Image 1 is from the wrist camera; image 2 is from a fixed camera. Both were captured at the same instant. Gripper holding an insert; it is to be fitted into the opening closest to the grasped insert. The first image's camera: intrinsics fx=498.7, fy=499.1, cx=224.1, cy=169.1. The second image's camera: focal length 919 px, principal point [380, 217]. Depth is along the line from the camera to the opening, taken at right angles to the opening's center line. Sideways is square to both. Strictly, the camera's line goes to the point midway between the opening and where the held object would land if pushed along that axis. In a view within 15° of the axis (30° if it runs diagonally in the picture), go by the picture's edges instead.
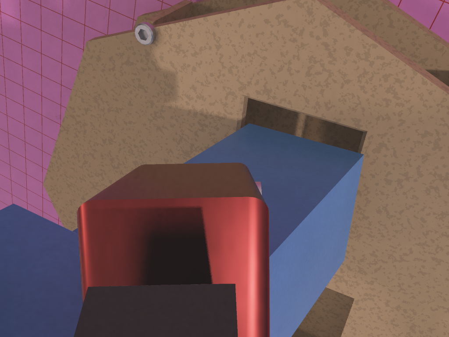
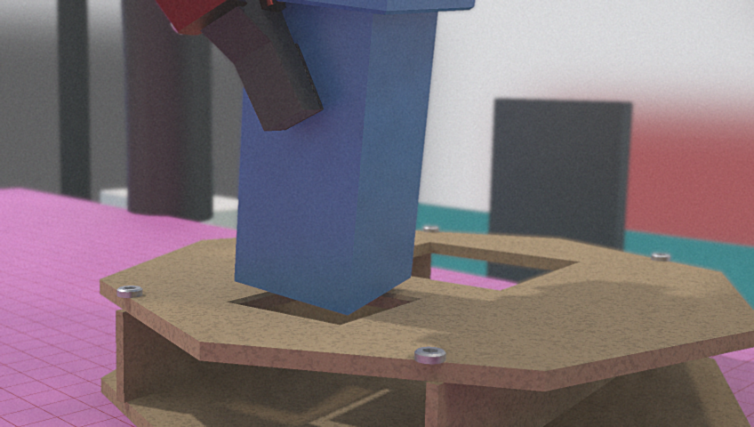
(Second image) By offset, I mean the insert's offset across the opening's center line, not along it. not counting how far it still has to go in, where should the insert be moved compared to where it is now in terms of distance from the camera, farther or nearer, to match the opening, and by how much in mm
nearer, 7 mm

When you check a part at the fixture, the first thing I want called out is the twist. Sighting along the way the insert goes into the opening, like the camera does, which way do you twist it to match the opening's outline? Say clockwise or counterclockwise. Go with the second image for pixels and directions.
clockwise

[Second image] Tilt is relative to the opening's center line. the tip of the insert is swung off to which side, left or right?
left

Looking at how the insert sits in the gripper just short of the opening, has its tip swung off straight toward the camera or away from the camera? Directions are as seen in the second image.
Its tip has swung 9.1° away from the camera.

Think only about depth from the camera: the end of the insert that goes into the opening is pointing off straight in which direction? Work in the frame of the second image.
Away from the camera

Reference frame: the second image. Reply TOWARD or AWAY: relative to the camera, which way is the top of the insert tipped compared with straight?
TOWARD
